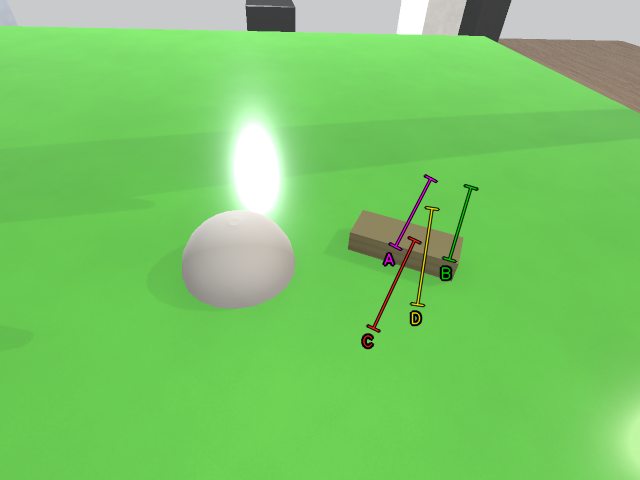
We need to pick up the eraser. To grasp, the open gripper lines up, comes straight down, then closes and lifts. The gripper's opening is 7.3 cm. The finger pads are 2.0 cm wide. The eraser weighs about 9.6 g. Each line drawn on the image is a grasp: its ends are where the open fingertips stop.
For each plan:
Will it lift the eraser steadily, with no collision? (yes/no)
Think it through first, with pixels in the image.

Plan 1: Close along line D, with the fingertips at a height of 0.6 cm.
Open fingertips: (417, 304) and (432, 208)
Way in: clear.
The fingers overlap it by 0.5 cm from their tips.
Width at the pads: 2.1 cm
Once gripped, the pads press on it head-on.
Weight: about 9.6 g
Center of mass: (404, 243), 1.0 cm horizontally from the middle of where it's gripped
The pads can hold that.
Answer: yes
